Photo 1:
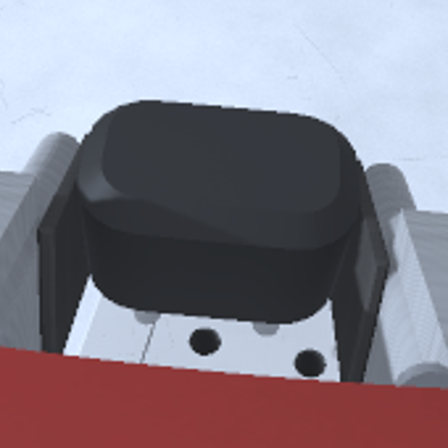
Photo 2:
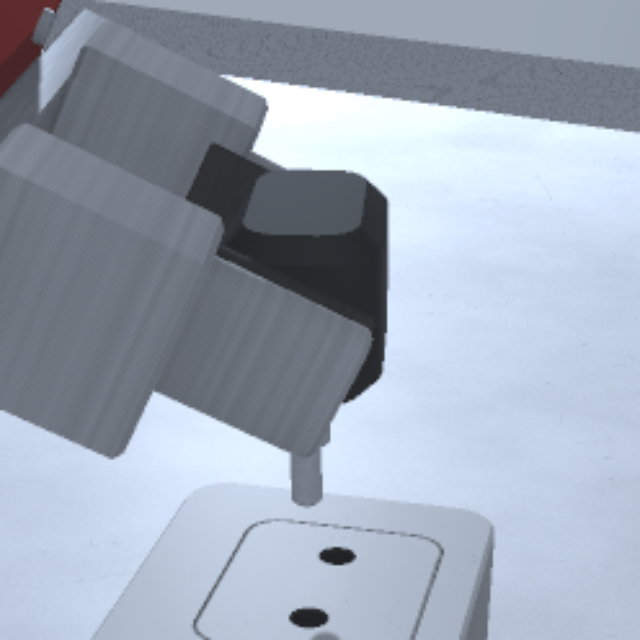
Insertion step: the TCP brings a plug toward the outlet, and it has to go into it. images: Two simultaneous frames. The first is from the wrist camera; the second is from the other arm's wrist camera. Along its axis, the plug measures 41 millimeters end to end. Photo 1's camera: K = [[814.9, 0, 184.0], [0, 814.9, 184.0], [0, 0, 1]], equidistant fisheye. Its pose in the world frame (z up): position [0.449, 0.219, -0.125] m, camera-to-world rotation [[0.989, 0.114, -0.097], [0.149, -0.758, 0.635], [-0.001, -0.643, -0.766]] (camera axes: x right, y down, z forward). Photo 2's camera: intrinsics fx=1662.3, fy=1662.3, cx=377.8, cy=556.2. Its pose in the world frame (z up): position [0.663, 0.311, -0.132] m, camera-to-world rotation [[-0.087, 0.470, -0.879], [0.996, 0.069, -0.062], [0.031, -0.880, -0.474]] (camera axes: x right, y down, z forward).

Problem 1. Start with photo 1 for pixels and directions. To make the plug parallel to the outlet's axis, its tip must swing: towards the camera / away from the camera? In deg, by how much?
1° towards
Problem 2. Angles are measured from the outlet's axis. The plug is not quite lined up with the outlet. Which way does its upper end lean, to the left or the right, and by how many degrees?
To the right, 2°
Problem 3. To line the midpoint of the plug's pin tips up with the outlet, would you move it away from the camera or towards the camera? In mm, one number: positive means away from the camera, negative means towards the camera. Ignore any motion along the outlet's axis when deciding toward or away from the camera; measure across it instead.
+3
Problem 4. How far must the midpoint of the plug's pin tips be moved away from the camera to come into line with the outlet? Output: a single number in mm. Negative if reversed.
+3
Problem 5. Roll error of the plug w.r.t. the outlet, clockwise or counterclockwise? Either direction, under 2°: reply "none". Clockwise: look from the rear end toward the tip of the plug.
Counterclockwise
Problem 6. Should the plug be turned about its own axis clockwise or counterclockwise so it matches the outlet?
Clockwise
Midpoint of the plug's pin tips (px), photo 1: (206, 320)
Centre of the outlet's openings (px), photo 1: (257, 352)
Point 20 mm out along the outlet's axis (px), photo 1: (266, 291)
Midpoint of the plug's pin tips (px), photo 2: (311, 471)
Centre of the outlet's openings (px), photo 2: (323, 585)
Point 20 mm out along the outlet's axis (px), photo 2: (325, 462)
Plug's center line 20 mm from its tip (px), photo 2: (309, 344)
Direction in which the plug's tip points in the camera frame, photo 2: [0.00, 0.87, 0.50]
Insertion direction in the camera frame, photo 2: [-0.03, 0.88, 0.47]
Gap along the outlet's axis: 14 mm
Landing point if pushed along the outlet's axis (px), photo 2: (310, 555)
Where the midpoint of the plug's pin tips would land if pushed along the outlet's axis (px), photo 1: (204, 361)
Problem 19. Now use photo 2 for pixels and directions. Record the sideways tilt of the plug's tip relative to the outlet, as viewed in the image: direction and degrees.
Right, 2°
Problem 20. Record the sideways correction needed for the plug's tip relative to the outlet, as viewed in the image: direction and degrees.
Left, 2°
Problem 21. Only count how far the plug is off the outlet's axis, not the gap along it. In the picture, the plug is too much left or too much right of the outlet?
Too much left
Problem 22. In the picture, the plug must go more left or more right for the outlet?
More right
